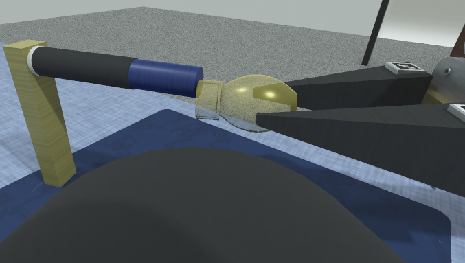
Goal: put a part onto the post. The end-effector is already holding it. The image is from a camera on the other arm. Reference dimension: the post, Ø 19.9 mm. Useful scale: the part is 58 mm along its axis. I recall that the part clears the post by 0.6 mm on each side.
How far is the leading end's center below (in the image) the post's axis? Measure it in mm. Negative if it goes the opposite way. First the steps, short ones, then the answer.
Leading end at [197, 99], post at [199, 82]
Gap along the axis ≈ 2.2 mm
Pushed straight on, it lands at [194, 98]
Its miss has a component of 16.7 px down in the image
Scale that way ≈ 1.61 px/mm
Offset = 16.7 / 1.61 = 10.4 mm
=> 10.4
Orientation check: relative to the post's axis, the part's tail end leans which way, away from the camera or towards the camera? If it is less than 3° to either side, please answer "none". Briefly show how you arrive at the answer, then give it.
If it were straight, the part would be seen about 75° from end-on
It's seen about 84° from end-on
Its tail end leans 84 - 75 = 9° away from the camera, so its leading end points towards the camera
=> away
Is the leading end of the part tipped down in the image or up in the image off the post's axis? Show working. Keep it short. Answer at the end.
Leading end at [197, 99]
50 mm back along its center line: [280, 105]
If it were straight, that would be at [280, 111]
The difference has a component of 5.9 px up in the image
At about 1.72 px/mm, that's 5.9 / 1.72 = 3.4 mm
Its tail end leans asin(3.4 / 50) = 4° that way, so its leading end points down in the image
=> down
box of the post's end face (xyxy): [194, 66, 203, 98]
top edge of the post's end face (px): [201, 66]
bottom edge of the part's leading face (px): [196, 118]
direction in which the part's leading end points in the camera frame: [-0.99, -0.09, 0.11]
